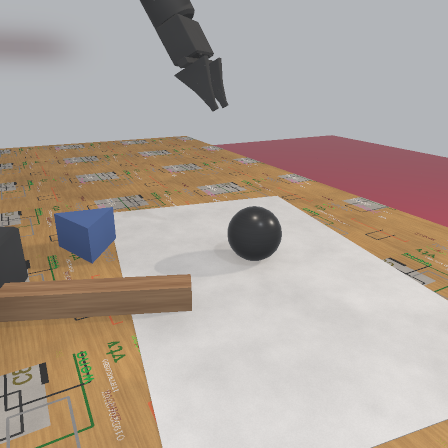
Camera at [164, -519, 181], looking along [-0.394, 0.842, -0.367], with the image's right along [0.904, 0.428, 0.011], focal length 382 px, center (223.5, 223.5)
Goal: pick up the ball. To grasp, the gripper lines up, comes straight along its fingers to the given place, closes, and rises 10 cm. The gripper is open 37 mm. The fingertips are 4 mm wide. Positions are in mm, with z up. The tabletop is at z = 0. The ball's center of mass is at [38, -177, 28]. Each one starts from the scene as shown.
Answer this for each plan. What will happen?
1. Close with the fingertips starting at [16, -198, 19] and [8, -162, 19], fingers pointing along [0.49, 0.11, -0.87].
A finger catches its edge, and pushes it aside.
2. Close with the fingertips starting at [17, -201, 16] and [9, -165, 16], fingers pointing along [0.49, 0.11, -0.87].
It slips out as the fingers close.
